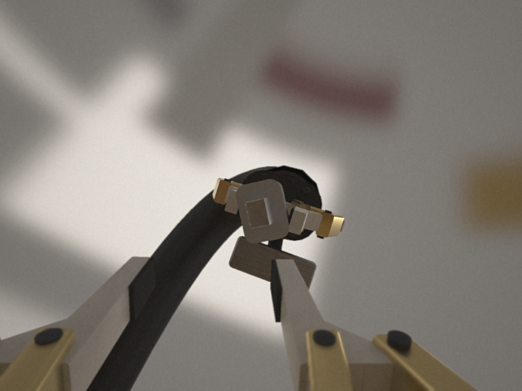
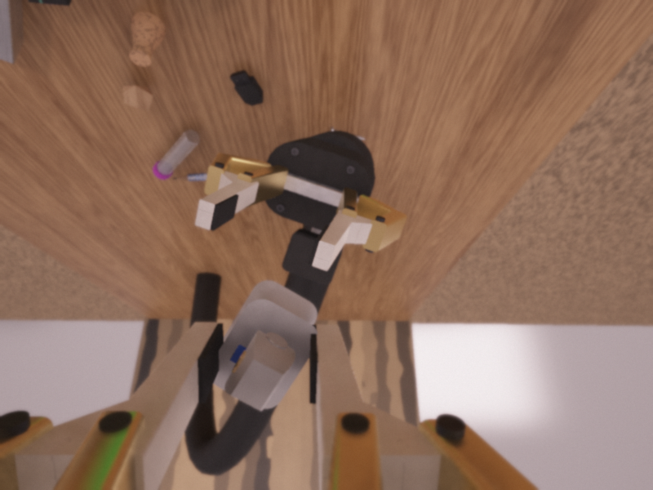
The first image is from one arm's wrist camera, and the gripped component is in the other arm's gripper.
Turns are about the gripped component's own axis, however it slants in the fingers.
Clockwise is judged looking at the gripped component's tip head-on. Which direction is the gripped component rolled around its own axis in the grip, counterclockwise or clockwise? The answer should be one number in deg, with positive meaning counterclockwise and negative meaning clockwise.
30
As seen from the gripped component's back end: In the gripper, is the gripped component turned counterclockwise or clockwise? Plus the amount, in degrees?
clockwise, 30°
